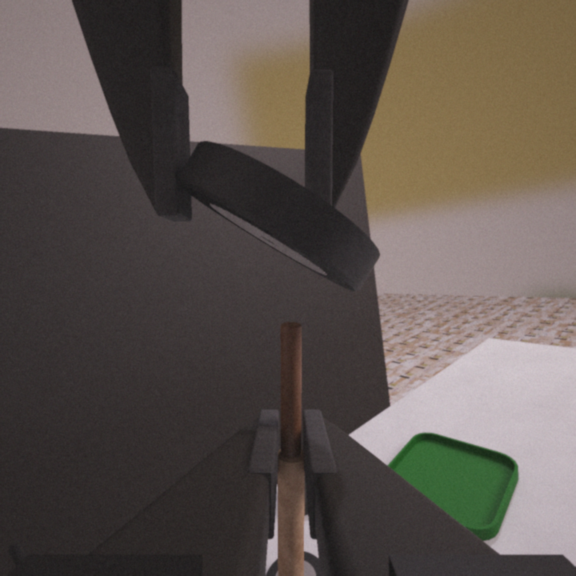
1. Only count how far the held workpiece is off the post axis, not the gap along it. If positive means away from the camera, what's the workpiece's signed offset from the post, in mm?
+3 mm
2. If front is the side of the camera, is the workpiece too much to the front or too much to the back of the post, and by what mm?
Too much to the back, 3 mm.
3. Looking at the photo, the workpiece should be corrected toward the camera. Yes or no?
Yes
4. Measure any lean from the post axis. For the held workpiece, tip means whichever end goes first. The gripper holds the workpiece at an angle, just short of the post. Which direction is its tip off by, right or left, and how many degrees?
Left, 31 degrees
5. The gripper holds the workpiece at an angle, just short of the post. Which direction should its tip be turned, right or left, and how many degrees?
Right, 31 degrees
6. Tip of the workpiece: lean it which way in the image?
Right
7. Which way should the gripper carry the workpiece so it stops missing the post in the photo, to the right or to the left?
It should carry it to the right.
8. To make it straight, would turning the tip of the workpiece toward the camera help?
No
